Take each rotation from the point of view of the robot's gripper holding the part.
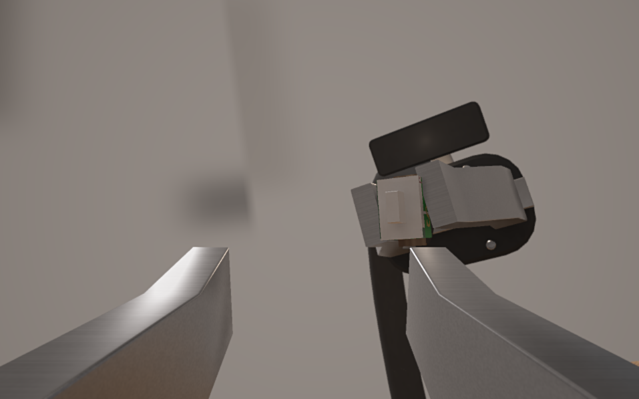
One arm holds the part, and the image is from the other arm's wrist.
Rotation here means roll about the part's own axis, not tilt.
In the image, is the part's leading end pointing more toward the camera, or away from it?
toward

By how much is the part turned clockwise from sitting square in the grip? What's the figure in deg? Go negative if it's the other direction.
-12
